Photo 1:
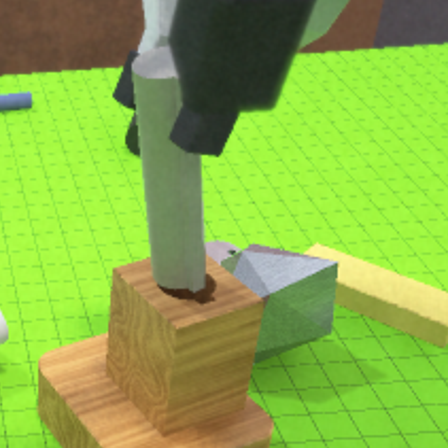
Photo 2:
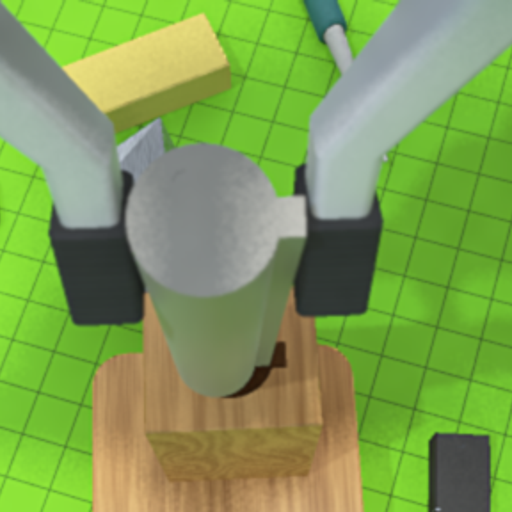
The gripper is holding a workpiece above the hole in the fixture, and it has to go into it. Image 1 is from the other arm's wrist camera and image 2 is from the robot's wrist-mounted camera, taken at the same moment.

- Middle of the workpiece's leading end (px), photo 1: [179, 271]
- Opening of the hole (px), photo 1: [186, 283]
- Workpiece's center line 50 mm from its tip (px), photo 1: [169, 142]
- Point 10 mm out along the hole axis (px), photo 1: [189, 257]
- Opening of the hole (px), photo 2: [230, 357]
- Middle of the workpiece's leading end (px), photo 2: [215, 357]
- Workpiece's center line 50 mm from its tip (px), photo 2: [209, 288]
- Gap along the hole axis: 3 mm
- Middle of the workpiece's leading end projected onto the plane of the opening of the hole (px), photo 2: [216, 362]
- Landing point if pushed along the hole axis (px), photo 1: [178, 279]

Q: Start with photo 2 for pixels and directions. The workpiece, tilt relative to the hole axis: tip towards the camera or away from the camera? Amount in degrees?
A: Away, 11.5°

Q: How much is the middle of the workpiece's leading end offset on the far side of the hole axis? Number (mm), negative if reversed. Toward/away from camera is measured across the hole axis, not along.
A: -1

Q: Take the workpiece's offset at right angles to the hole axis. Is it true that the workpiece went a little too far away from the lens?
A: No

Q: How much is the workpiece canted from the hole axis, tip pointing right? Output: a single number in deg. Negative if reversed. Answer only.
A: -0.9

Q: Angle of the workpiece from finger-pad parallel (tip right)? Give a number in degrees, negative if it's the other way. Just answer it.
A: 0.0

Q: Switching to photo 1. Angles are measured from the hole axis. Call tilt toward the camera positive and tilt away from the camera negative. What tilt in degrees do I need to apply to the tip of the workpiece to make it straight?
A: +8.4°

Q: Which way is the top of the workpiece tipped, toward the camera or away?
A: toward
